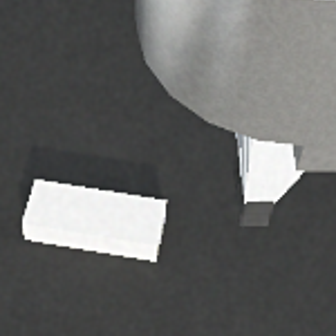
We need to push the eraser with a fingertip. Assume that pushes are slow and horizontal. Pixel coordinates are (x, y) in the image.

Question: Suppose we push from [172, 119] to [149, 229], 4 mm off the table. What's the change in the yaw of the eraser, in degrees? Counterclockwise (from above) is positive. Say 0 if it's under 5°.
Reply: -31
